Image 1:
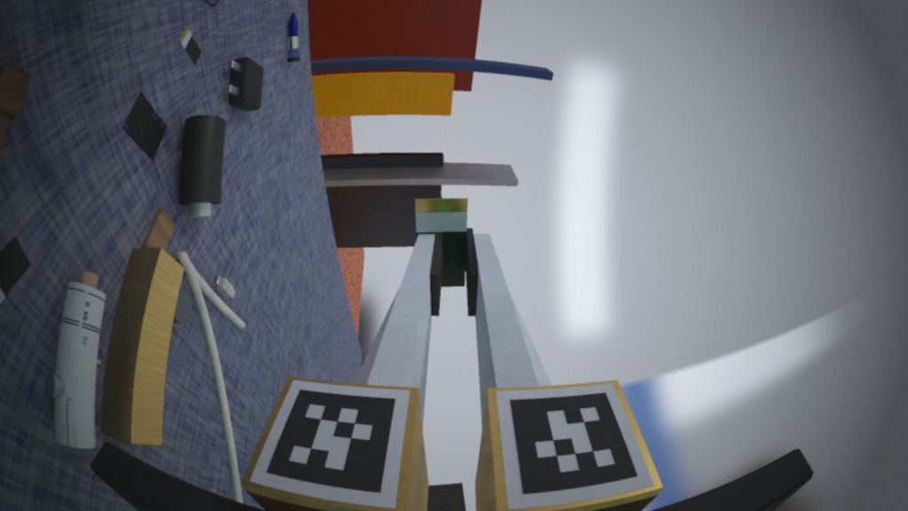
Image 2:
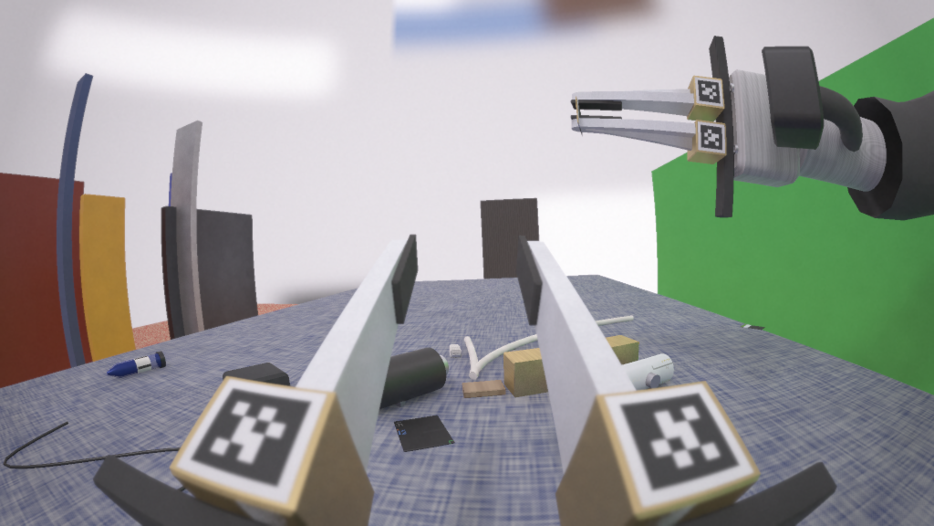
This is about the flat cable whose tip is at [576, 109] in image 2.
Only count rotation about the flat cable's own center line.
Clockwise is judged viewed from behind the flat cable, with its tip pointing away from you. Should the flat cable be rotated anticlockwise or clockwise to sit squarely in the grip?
Anticlockwise
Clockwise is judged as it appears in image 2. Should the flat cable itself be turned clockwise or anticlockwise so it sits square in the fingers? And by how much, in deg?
Clockwise, 5°
